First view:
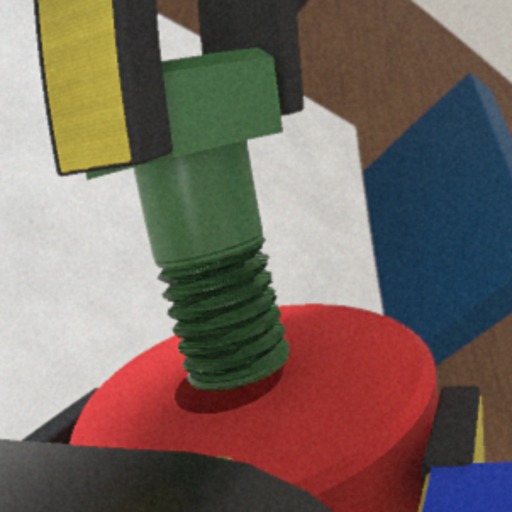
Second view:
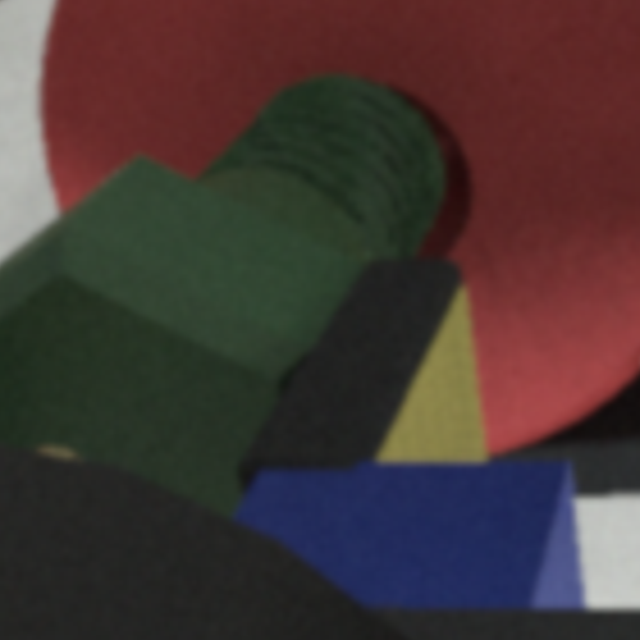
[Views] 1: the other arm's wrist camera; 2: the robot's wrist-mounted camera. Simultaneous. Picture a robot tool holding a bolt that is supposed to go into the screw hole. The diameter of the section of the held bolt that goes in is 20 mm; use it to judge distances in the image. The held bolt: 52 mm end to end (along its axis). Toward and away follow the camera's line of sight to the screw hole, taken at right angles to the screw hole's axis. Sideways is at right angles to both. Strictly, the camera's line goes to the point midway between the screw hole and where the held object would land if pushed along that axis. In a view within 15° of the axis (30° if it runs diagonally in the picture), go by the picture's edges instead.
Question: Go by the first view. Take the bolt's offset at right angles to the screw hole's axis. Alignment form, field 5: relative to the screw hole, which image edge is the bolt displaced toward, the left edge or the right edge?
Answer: Right edge
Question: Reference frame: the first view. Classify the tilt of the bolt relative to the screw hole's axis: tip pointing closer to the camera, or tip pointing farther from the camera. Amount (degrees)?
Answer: closer, 5°
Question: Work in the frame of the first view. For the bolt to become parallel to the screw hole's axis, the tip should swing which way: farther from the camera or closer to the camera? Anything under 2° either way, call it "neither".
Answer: farther
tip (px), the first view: (239,367)
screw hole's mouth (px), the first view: (228,381)
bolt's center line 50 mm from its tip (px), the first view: (178,82)
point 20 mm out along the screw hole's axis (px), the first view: (200,278)
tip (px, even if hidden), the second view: (349,166)
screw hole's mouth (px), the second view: (366,184)
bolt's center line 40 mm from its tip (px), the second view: (185,387)
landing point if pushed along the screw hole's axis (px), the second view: (356,156)
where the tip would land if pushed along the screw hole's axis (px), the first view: (243,380)
